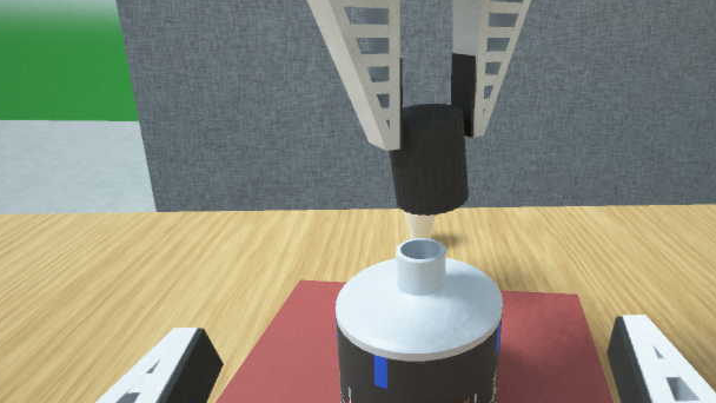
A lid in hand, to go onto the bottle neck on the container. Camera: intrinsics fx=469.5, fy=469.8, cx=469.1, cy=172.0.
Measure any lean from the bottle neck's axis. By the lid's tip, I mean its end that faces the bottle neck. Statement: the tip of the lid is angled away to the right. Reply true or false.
true
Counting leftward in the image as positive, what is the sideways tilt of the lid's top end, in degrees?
6°
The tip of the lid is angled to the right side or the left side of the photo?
It is angled to the right side.
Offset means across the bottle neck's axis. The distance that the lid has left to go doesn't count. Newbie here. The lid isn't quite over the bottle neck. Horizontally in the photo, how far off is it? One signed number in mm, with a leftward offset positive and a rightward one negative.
-4.0 mm
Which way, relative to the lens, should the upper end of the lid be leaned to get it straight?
Away from the lens
